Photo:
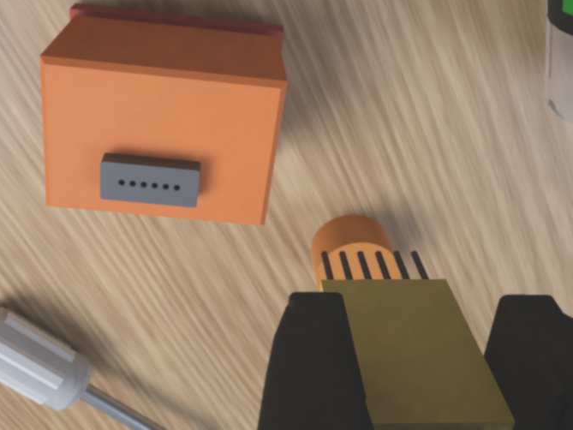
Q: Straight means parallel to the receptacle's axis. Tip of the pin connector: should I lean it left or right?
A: Right.

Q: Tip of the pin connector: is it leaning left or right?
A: Left.

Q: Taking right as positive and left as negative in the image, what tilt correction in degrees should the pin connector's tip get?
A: 2°

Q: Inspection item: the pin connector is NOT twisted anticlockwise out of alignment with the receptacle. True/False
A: False

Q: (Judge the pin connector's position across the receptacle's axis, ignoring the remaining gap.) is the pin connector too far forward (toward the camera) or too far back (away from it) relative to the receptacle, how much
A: too far forward, 19.4 mm

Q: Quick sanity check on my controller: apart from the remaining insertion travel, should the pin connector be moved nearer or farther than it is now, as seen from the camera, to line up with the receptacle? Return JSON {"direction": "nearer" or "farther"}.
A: {"direction": "farther"}

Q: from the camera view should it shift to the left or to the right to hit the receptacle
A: to the left

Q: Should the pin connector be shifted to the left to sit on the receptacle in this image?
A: Yes

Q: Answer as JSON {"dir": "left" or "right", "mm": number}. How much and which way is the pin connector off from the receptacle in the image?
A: {"dir": "right", "mm": 38.5}

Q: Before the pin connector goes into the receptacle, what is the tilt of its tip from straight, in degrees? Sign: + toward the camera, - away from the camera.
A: +2°
